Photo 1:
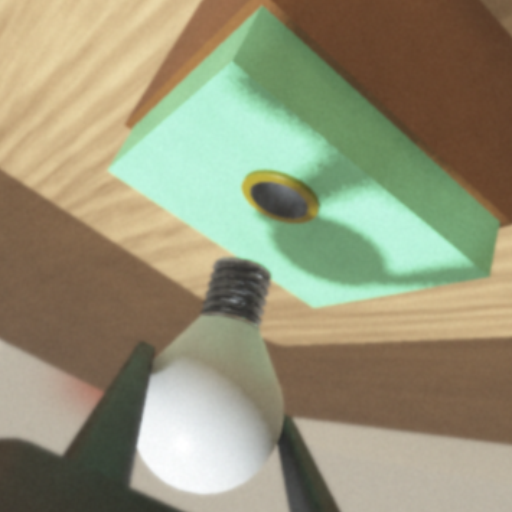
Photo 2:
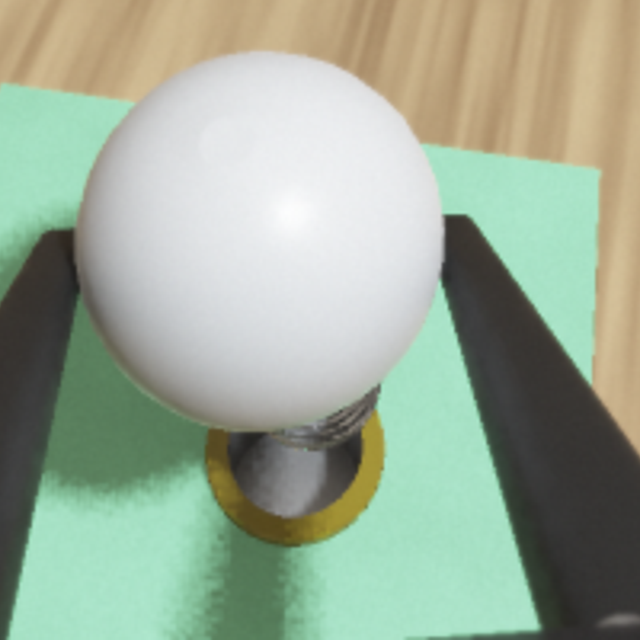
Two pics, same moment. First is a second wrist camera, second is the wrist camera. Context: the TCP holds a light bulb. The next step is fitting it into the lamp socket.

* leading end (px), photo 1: (243, 268)
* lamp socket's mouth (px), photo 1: (278, 200)
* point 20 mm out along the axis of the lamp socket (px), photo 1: (255, 256)
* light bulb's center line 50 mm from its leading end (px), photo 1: (197, 458)
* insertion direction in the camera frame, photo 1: [0.34, -0.82, 0.46]
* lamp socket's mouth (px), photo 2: (295, 445)
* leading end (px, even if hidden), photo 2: (315, 383)
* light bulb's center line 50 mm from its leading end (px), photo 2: (241, 179)
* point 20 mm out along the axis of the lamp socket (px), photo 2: (295, 386)
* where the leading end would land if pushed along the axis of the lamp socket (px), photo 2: (314, 462)
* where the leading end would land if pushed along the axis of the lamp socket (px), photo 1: (274, 193)
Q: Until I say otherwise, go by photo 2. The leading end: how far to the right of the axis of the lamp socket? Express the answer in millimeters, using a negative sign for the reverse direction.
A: 2.6
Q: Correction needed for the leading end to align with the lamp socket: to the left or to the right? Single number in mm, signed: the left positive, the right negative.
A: 2.6
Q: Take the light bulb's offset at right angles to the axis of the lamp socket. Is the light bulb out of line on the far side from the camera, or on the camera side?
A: On the camera side, 2.3 mm.
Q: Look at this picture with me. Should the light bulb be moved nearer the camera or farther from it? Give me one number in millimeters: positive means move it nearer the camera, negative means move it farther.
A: -2.3 mm
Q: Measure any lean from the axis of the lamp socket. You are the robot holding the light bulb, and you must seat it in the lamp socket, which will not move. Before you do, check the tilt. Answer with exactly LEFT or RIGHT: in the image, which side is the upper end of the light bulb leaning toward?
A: LEFT
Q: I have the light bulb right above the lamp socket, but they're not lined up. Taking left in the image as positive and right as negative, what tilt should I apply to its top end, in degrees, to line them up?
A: -9°
